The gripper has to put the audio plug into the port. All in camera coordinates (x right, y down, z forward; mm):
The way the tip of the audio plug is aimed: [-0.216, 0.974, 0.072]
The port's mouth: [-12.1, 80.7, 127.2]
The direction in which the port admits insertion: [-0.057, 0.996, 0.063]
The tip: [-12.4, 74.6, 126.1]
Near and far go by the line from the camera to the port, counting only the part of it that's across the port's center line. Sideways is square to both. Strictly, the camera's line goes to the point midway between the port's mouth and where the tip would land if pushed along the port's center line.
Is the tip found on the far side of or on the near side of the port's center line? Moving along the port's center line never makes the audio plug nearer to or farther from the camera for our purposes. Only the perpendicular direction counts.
Near side
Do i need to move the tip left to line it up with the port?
No
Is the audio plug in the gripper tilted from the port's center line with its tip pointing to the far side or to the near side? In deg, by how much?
1° to the far side
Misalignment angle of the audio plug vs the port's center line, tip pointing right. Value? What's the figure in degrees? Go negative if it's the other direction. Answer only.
-9
